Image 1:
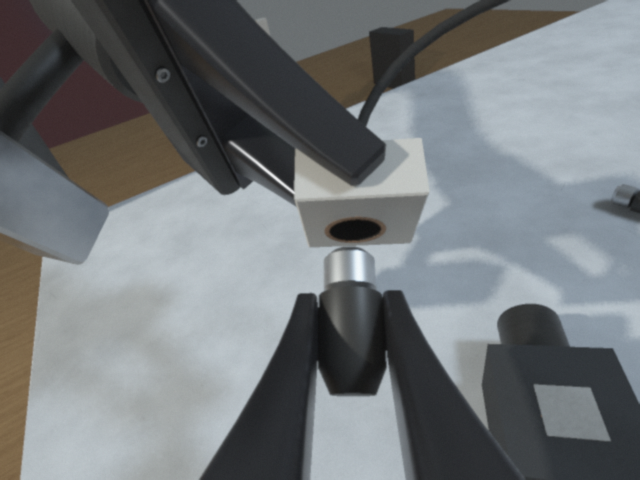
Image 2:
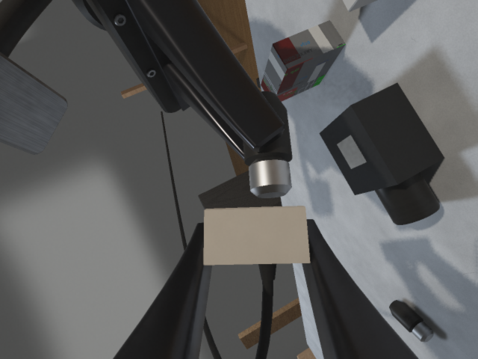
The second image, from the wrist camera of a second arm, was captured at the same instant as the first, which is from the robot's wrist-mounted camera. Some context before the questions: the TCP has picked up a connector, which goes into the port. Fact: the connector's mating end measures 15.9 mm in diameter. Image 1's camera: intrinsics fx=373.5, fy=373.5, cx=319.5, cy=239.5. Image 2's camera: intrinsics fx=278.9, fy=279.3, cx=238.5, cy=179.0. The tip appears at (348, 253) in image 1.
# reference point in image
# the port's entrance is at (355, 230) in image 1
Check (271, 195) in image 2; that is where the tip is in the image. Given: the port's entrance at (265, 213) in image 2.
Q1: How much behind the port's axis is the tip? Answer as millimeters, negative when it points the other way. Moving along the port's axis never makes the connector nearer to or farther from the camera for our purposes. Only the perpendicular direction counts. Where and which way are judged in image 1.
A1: 2.7

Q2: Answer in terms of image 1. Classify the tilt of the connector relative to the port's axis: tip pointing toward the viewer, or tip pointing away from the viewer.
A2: away

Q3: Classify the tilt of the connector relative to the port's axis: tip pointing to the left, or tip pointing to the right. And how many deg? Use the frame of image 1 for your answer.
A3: 1° right

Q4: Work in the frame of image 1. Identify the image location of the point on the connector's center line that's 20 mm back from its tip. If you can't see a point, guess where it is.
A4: (350, 316)

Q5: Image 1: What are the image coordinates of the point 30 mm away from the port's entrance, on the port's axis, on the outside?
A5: (360, 327)

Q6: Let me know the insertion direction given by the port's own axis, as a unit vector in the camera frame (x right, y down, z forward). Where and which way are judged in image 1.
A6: [-0.01, -0.92, 0.40]

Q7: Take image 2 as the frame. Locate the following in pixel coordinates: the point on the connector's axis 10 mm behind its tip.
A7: (269, 170)

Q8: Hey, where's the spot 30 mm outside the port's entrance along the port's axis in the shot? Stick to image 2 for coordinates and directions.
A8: (261, 141)

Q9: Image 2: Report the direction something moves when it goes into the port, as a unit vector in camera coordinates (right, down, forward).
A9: [0.02, 0.96, -0.26]

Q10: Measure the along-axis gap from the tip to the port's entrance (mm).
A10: 6.6

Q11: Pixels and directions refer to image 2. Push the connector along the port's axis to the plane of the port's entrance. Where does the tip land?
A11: (272, 212)

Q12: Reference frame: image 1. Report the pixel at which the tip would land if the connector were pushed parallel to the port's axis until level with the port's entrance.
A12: (347, 234)

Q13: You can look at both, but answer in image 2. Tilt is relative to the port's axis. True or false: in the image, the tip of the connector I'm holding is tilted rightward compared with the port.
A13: True

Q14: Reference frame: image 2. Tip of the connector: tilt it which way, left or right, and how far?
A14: 2° to the left
